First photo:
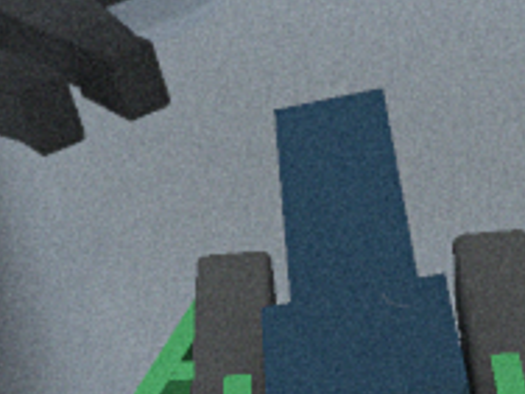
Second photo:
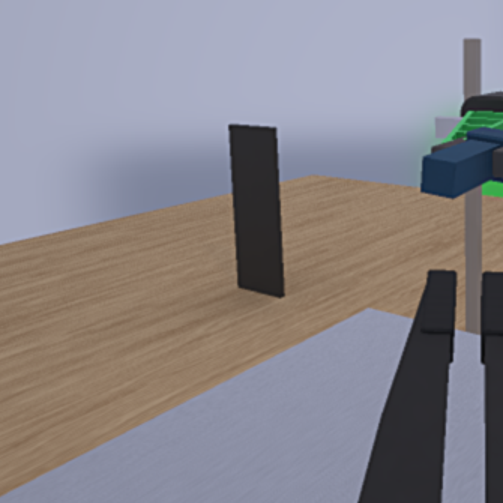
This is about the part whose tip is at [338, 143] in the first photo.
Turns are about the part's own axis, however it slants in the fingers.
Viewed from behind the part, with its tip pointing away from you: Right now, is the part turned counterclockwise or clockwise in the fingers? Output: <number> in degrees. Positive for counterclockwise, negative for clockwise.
6.1
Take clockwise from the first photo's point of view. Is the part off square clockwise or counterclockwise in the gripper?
Counterclockwise
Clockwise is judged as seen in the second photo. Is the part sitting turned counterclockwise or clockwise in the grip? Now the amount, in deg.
Clockwise, 6.1°
